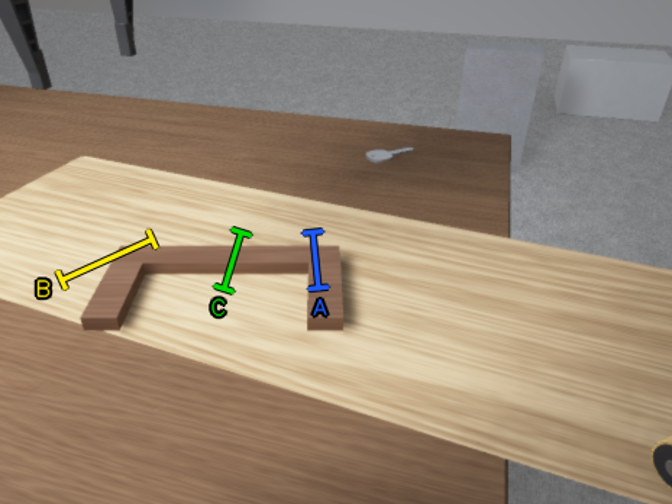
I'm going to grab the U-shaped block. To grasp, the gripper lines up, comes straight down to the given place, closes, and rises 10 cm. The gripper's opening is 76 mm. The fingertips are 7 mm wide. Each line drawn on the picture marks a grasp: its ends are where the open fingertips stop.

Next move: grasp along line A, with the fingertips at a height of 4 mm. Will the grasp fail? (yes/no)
yes
